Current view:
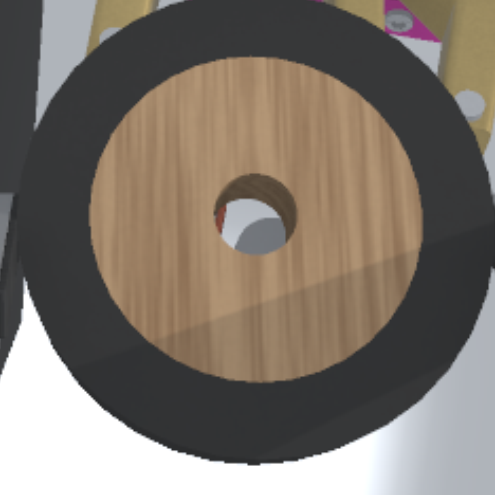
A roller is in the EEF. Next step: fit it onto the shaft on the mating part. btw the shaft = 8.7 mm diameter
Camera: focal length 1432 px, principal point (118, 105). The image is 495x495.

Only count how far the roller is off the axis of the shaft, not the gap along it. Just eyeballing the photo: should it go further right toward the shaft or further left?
It should go further right.

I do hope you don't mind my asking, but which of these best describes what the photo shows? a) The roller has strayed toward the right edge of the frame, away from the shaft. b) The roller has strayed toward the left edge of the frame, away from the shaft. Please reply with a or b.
b

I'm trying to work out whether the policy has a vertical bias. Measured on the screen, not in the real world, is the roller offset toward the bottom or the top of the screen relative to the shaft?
Top

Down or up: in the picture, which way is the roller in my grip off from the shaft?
up

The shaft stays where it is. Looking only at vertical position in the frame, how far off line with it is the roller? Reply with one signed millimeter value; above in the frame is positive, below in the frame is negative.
+2 mm
